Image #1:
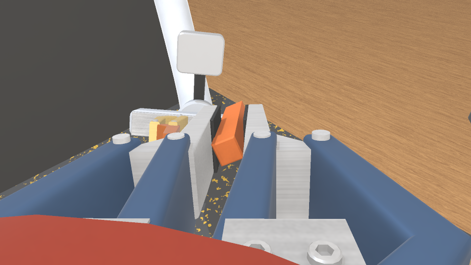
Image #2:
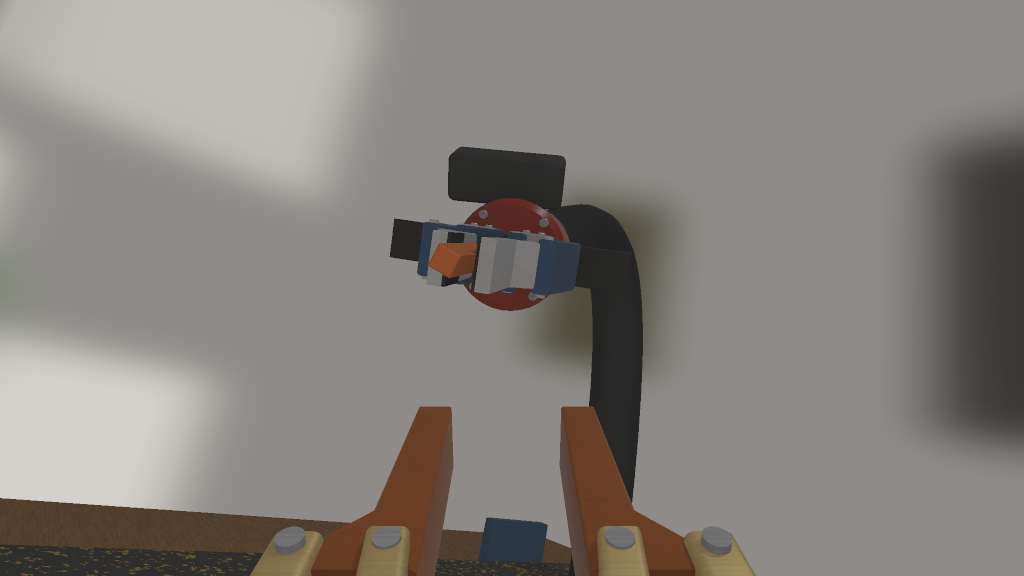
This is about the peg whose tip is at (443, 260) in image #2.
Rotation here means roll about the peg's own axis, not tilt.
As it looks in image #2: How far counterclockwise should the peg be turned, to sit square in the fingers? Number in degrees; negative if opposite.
21
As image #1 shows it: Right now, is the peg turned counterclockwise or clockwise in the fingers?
Counterclockwise
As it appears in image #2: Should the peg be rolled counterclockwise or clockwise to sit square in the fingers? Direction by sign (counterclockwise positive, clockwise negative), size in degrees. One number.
21
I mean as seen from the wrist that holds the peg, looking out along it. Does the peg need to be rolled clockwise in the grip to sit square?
Yes
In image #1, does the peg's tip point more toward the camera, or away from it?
Away
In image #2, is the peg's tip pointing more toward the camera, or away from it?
Toward
